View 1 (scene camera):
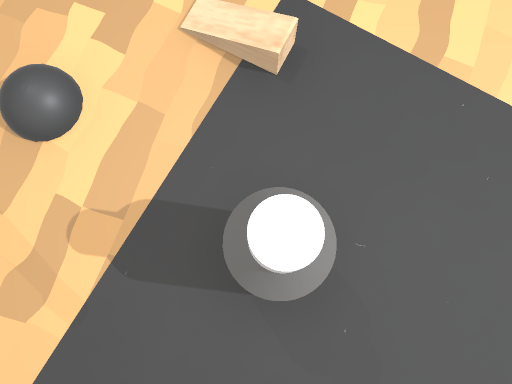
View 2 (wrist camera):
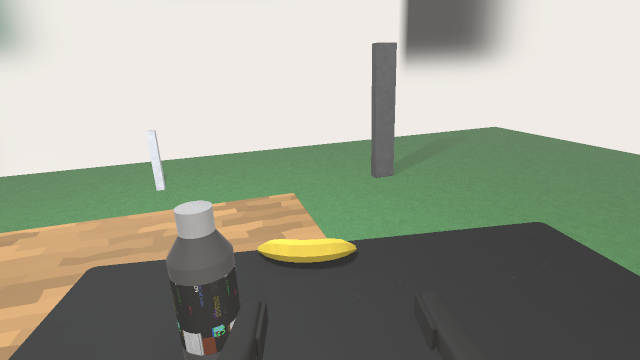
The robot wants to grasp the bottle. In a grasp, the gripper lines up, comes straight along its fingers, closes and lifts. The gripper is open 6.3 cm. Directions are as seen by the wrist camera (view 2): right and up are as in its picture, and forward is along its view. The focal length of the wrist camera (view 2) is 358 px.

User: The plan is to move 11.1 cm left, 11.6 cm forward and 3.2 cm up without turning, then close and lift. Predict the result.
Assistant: It's held firmly, and lifts cleanly.

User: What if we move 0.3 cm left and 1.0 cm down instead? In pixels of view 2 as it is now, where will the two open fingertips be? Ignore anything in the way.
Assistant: (260, 333) and (407, 325)

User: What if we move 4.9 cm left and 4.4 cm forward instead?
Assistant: (189, 281) and (304, 276)
